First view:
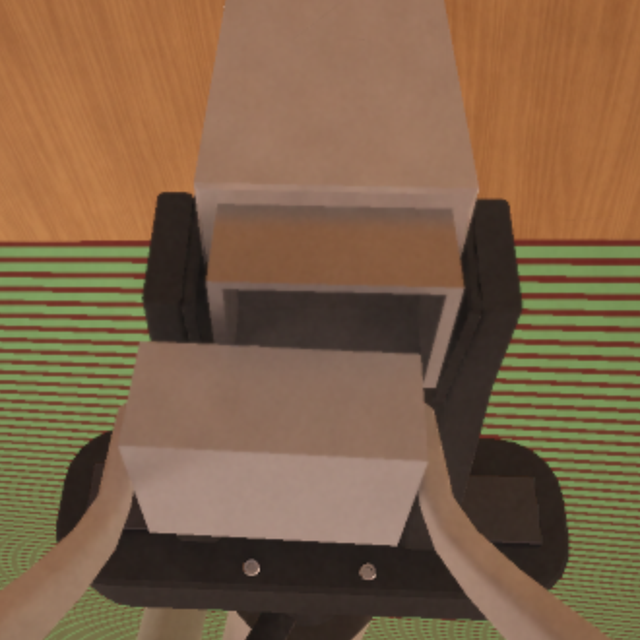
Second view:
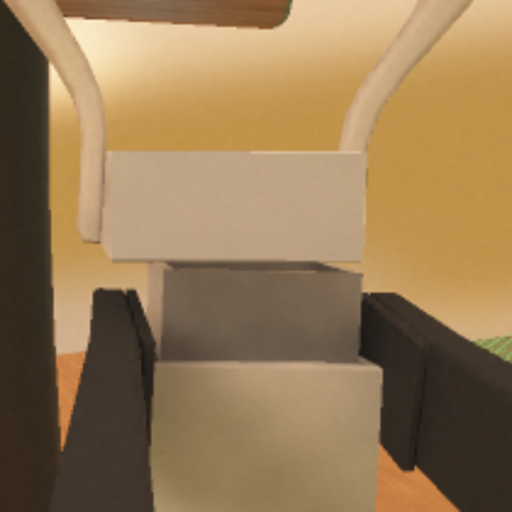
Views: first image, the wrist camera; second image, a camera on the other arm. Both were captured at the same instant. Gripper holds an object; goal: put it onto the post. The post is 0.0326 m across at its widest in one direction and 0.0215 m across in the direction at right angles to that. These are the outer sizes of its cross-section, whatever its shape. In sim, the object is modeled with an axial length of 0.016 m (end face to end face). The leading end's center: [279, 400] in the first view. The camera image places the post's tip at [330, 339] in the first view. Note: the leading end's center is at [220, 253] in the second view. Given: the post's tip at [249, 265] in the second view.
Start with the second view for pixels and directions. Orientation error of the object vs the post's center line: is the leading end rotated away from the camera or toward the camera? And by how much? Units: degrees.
away, 2 degrees
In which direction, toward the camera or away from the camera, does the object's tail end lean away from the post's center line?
toward
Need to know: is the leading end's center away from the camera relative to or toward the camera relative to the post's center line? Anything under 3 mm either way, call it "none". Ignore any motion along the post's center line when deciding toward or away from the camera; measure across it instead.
toward
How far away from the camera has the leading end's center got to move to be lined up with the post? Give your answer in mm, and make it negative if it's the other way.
12
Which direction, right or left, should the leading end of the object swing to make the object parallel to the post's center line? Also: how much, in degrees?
0 degrees
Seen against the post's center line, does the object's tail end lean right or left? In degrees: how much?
0 degrees
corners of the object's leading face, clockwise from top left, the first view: [140, 339], [420, 352], [393, 451], [165, 439]
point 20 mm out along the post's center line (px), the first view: [330, 465]
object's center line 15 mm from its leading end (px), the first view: [273, 491]
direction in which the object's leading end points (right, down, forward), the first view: [0.06, -0.83, 0.56]
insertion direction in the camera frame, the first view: [0.04, -0.81, 0.58]
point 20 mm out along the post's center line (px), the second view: [253, 149]
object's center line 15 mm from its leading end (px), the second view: [223, 160]
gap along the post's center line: 3 mm
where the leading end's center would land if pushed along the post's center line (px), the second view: [220, 270]
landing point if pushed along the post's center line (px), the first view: [280, 385]
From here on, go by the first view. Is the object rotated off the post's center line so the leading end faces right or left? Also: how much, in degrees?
right, 1 degree
